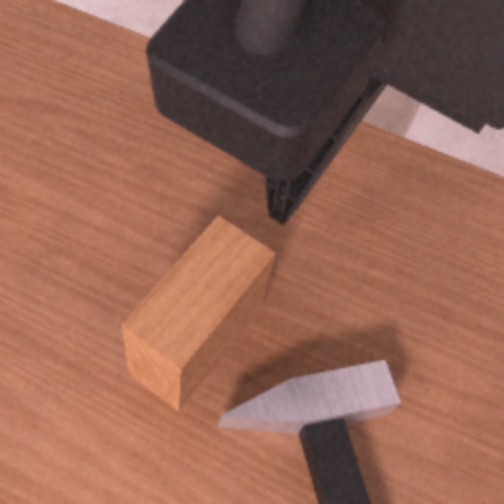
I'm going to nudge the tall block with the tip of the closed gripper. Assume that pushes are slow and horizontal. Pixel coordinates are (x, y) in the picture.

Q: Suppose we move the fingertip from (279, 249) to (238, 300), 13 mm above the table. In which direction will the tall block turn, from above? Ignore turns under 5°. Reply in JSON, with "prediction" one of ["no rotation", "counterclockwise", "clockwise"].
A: {"prediction": "no rotation"}
